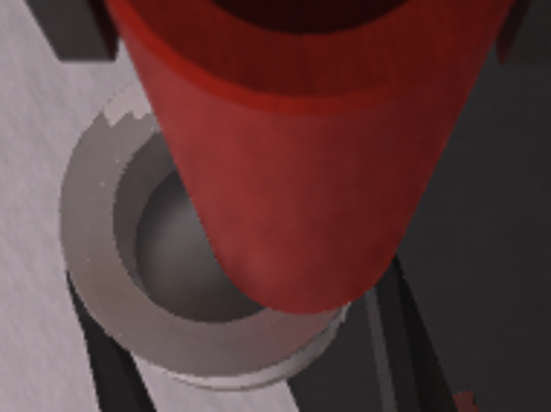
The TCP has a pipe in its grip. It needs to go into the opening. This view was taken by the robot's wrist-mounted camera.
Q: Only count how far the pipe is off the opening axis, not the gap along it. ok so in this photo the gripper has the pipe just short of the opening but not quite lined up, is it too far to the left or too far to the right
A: too far to the right
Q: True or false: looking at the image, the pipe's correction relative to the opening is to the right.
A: False
